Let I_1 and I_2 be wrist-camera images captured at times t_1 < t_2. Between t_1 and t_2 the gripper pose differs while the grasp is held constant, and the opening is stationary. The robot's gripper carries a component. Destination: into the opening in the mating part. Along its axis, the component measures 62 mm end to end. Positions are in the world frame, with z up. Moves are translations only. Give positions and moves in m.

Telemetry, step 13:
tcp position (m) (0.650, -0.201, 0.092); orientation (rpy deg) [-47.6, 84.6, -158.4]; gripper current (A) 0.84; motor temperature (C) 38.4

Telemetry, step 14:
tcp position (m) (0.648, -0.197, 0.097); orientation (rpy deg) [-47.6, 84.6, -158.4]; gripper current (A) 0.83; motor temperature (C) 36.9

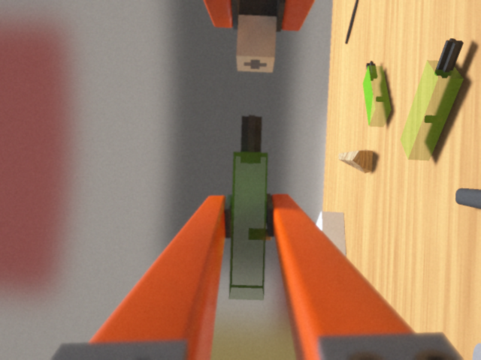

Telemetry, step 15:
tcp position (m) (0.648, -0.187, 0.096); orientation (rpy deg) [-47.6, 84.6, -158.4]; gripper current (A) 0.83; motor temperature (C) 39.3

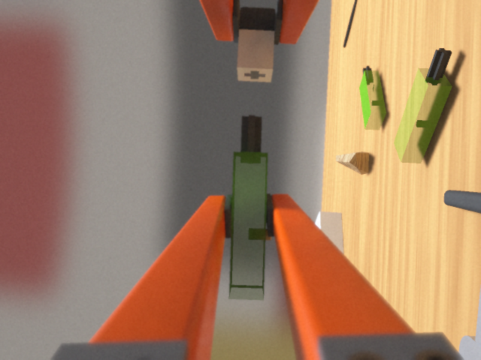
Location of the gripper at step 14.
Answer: (0.648, -0.197, 0.097)
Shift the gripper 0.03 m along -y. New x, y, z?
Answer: (0.648, -0.217, 0.096)
